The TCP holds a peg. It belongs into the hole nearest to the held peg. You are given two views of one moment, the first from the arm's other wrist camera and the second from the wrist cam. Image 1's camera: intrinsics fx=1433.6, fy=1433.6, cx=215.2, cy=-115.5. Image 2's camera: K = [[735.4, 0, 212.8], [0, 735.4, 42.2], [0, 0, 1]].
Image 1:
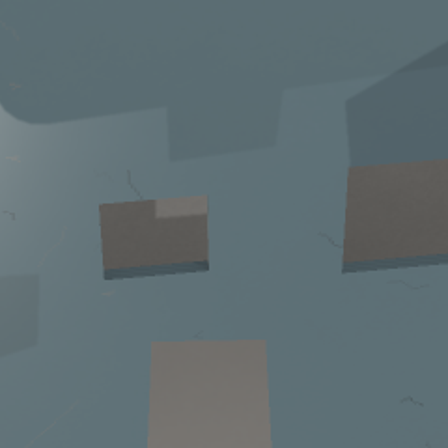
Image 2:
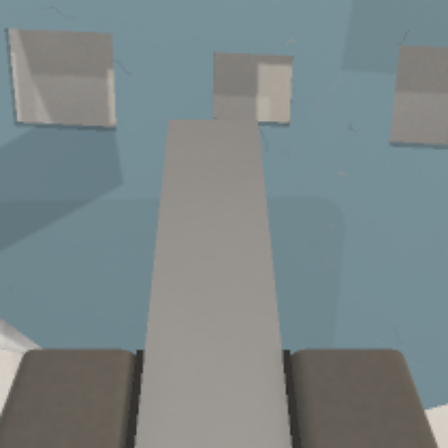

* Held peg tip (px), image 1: [209, 381]
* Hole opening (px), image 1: [155, 238]
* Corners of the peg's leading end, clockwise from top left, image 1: [151, 341], [265, 339], [265, 420], [155, 422]
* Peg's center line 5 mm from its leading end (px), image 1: [209, 421]
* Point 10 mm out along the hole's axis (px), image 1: [162, 308]
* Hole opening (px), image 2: [251, 90]
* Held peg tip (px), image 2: [213, 156]
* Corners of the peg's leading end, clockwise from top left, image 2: [168, 119], [258, 119], [255, 191], [170, 191]
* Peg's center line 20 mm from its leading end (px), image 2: [213, 265]
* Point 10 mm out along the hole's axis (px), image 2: [248, 119]
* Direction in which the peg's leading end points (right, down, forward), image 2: [0.00, -0.44, 0.90]
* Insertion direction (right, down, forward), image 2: [0.10, -0.36, 0.93]
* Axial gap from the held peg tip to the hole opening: 20.2 mm
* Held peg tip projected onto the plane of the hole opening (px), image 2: [226, 91]
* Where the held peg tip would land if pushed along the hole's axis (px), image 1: [190, 232]

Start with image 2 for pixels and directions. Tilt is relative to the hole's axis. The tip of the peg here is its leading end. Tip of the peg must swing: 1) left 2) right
2

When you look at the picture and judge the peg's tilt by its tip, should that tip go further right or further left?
The tip should go further right.

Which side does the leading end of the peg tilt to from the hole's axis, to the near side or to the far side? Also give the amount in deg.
4° to the near side

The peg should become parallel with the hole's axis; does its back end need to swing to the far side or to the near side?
Near side

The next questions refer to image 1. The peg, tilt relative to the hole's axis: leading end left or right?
Right

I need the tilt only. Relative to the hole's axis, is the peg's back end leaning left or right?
Left
